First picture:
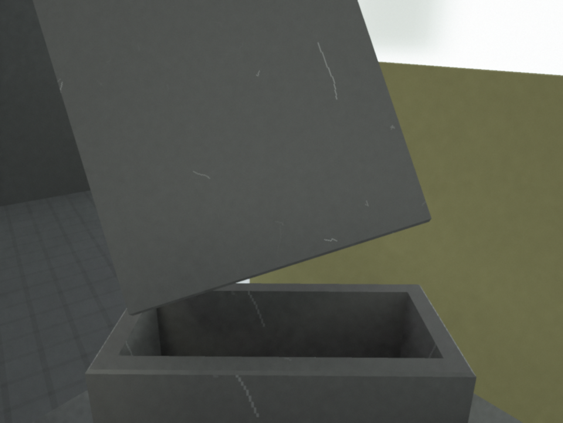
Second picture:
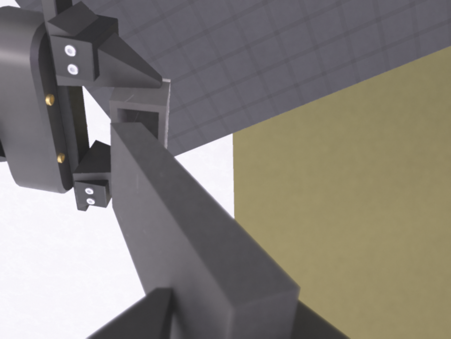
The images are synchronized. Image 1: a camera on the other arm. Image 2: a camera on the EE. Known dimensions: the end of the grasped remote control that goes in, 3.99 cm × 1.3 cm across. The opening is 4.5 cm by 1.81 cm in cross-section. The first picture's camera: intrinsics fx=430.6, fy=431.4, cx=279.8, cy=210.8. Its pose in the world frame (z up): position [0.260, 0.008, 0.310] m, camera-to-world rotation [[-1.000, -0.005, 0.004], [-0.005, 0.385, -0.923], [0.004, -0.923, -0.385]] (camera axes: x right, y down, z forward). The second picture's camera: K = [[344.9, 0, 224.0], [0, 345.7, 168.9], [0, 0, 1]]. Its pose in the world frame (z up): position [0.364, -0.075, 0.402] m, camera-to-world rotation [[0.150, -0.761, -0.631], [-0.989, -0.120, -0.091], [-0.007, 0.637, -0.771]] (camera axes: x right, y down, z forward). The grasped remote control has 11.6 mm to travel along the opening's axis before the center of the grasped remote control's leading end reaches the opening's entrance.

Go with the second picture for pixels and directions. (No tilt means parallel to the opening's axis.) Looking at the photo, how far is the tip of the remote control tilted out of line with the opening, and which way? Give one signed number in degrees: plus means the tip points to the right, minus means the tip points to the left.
-16°
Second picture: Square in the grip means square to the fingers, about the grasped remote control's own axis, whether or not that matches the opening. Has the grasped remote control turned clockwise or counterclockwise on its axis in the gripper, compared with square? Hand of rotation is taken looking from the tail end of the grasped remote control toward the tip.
Clockwise
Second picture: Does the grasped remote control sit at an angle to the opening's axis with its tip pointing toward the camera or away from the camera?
Away
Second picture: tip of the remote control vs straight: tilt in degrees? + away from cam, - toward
+23°
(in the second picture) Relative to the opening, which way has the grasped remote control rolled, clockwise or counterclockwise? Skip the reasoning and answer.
Clockwise
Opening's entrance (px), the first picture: [280, 319]
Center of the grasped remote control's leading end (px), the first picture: [281, 264]
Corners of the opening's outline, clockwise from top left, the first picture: [154, 290], [407, 292], [443, 358], [117, 355]
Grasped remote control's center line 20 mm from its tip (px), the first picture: [237, 129]
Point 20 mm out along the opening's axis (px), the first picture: [281, 198]
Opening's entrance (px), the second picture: [138, 150]
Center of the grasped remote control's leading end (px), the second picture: [125, 165]
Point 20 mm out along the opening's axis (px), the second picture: [132, 178]
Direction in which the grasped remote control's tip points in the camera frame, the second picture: [-0.44, -0.36, 0.82]
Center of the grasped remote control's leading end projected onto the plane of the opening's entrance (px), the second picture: [129, 150]
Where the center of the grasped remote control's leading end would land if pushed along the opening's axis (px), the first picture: [280, 335]
